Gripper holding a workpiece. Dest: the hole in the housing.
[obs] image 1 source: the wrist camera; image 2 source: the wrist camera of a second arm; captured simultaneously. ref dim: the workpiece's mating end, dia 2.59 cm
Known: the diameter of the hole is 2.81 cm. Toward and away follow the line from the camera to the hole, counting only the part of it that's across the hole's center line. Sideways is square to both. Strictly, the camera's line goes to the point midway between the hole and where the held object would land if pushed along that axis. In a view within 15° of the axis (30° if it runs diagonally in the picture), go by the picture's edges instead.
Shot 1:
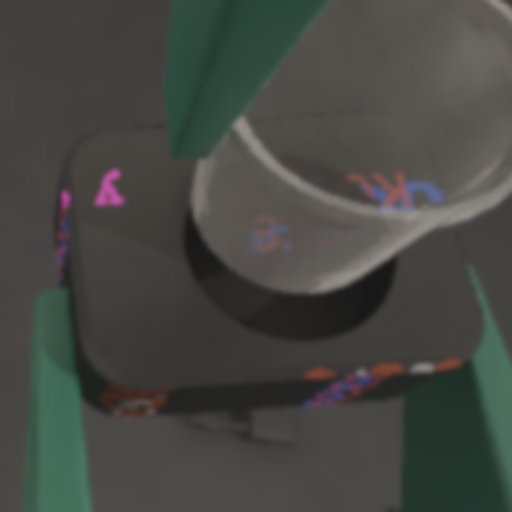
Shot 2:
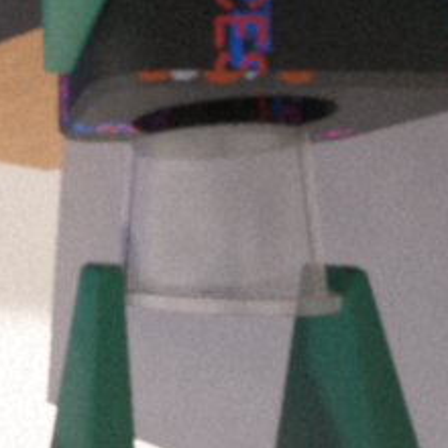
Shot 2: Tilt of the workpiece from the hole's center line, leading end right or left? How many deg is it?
left, 1°
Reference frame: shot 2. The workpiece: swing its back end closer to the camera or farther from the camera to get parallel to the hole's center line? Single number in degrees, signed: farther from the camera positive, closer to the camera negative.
0
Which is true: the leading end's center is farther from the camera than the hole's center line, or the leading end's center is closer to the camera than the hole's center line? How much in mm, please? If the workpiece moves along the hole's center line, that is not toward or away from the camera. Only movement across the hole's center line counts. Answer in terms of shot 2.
farther, 4.1 mm
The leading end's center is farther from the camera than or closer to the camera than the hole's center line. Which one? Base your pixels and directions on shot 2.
farther
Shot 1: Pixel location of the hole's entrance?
(288, 244)
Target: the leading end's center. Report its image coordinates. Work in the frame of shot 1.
(290, 204)
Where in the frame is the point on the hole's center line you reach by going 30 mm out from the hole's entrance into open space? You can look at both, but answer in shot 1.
(405, 96)
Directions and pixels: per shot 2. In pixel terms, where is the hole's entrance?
(227, 119)
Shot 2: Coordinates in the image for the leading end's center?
(212, 142)
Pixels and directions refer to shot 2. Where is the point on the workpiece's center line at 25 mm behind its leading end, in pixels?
(214, 299)
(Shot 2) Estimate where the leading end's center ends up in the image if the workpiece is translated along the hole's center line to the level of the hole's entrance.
(212, 126)
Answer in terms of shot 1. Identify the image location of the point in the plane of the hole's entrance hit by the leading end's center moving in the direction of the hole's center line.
(283, 213)
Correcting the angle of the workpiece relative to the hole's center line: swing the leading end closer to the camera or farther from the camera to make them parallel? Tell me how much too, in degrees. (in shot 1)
closer, 1°
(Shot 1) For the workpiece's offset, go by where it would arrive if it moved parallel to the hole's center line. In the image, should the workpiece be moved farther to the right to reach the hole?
Yes
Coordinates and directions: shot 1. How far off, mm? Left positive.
3.0 mm
